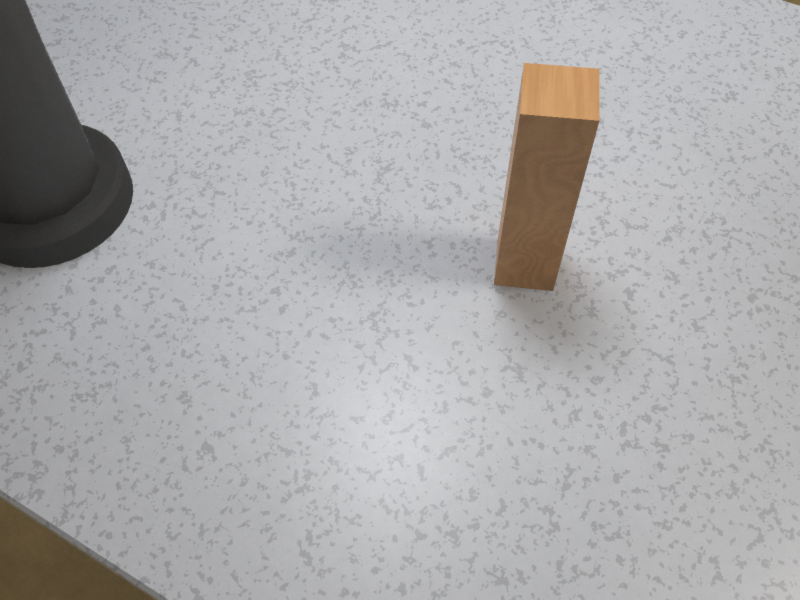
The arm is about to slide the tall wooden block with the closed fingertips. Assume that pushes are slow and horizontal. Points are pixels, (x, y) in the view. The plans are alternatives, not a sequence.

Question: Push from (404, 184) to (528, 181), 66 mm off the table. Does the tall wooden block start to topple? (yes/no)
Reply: yes

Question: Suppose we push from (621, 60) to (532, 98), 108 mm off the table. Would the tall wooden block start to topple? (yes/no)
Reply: yes
